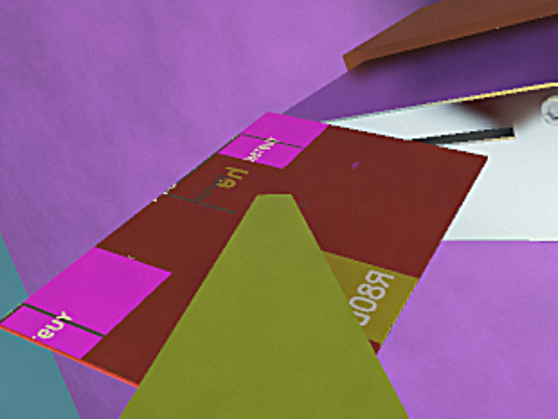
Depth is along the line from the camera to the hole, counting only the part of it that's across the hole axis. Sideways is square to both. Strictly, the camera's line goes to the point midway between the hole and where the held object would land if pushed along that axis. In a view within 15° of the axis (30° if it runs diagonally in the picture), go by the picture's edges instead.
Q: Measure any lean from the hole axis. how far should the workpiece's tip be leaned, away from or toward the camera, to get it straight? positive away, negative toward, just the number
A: -11°

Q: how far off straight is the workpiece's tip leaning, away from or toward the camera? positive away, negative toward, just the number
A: +11°

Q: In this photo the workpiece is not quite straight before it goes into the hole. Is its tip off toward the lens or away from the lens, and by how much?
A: Away from the lens, 11°

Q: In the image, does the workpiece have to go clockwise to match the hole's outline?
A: No.

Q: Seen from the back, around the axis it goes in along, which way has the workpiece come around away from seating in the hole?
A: Clockwise

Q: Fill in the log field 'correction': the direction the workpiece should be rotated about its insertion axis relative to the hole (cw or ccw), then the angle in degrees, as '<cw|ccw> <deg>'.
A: ccw 24

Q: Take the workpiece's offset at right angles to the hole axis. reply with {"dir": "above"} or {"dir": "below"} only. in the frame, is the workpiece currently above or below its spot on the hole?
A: {"dir": "above"}

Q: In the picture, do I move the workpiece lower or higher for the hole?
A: Move it lower in the picture.

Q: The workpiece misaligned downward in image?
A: No
